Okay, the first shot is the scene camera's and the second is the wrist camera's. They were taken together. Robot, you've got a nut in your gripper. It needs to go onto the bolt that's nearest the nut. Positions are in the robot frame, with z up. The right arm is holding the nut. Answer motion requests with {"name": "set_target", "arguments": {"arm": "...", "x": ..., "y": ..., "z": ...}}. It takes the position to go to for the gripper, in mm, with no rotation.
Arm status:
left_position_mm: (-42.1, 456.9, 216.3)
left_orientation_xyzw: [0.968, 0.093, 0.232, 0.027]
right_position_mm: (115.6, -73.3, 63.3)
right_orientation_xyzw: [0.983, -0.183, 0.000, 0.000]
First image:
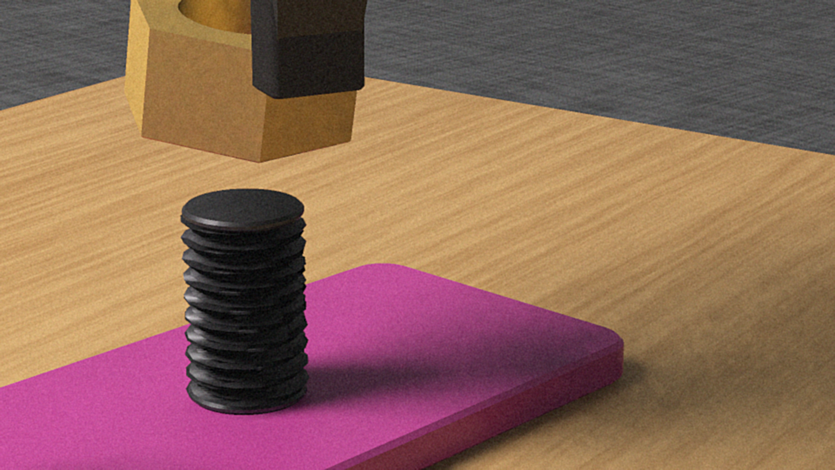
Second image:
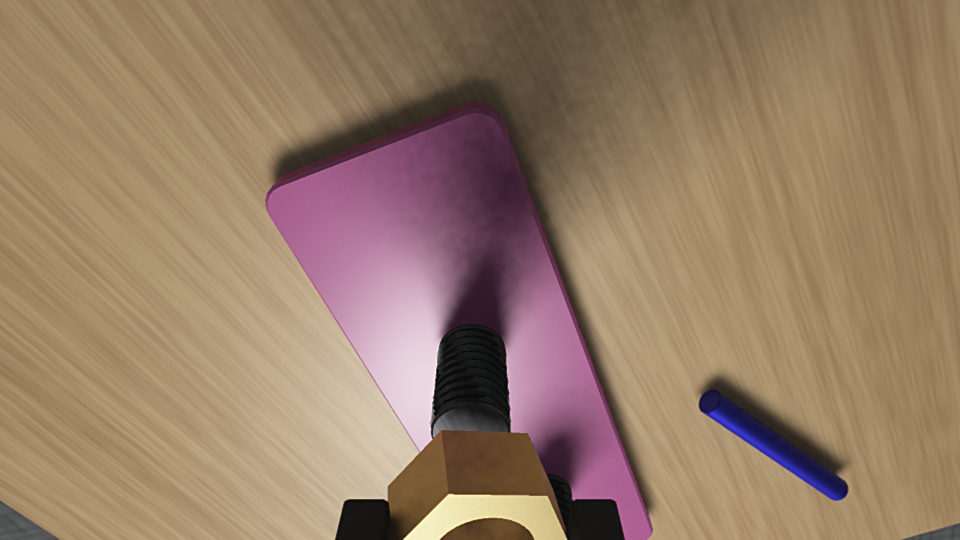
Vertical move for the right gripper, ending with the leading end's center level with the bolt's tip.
{"name": "set_target", "arguments": {"arm": "right", "x": 115.6, "y": -73.3, "z": 49.0}}

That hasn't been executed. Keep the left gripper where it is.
{"name": "set_target", "arguments": {"arm": "left", "x": -42.1, "y": 456.9, "z": 216.3}}
